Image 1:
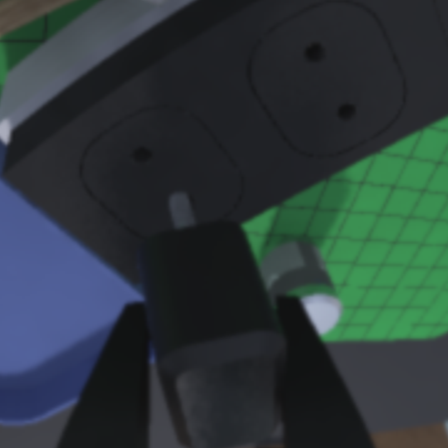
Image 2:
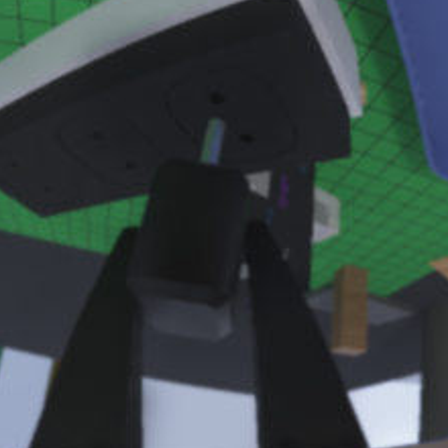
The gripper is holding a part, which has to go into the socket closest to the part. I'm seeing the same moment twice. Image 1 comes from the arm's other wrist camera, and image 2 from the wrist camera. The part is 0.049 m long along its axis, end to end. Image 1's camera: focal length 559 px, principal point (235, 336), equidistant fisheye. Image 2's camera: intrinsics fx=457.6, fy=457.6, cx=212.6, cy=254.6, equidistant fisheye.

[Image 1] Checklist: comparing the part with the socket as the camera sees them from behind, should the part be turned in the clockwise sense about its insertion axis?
No

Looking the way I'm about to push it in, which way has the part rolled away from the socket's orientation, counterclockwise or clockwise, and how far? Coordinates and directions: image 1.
Clockwise, 27°.

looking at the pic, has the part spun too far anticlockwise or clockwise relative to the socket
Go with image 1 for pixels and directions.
clockwise

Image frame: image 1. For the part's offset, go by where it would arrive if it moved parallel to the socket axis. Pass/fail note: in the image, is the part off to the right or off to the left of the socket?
Off to the right

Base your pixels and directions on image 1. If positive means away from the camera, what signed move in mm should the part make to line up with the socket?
-5 mm

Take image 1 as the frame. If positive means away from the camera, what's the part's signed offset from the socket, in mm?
+5 mm

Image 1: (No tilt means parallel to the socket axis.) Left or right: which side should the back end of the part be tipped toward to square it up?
Left

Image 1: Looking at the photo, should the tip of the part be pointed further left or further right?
It should be pointed further right.

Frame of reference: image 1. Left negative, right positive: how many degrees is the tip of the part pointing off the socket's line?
-2°
